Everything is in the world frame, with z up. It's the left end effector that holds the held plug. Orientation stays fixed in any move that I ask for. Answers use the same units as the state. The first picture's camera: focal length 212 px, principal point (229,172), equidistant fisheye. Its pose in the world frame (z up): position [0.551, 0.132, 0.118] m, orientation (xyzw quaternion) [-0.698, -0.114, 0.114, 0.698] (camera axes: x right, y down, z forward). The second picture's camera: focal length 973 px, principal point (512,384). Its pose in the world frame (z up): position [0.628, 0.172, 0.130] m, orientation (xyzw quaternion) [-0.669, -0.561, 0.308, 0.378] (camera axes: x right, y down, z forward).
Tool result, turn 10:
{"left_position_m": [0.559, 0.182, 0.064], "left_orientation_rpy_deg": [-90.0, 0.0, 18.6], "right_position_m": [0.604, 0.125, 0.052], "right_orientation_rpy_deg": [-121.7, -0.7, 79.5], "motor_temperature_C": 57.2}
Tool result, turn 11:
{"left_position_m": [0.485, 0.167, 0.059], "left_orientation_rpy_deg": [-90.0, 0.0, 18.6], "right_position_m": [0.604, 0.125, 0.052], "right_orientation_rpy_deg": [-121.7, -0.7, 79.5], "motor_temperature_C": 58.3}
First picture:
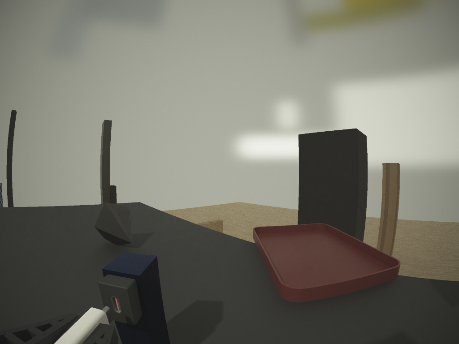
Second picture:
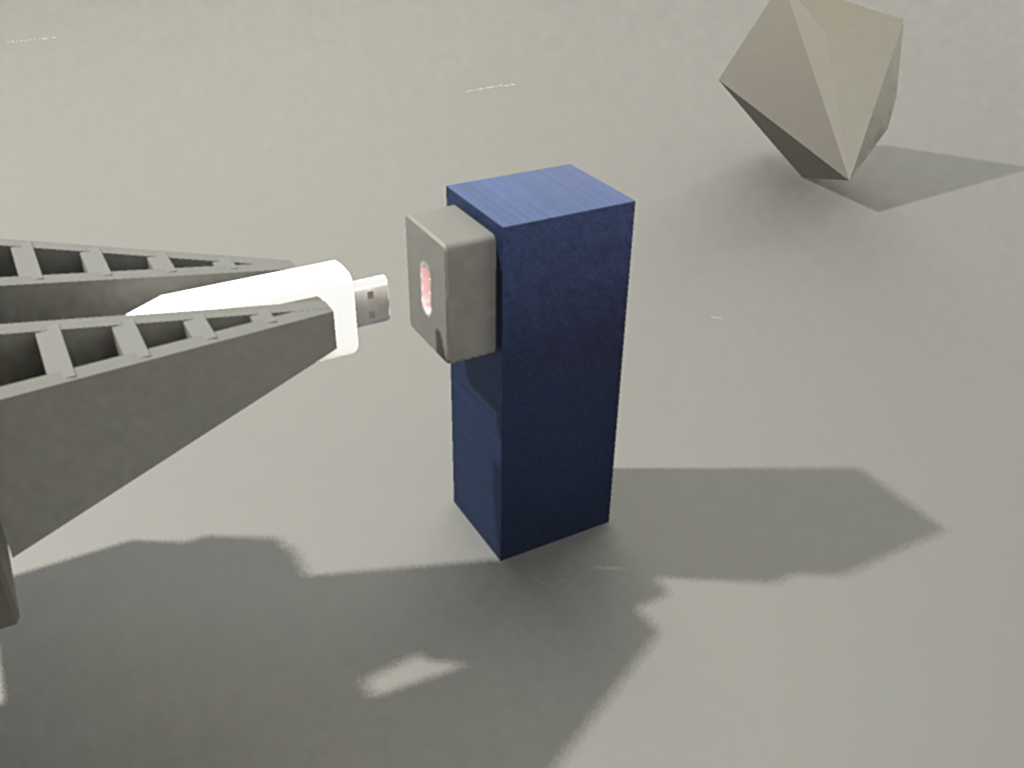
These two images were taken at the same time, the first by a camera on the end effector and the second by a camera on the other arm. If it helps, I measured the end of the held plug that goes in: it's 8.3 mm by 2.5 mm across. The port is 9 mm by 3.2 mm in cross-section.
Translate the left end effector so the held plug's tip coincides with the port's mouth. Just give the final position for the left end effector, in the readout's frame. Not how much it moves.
[0.483, 0.174, 0.059]

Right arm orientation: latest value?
[-121.7, -0.7, 79.5]
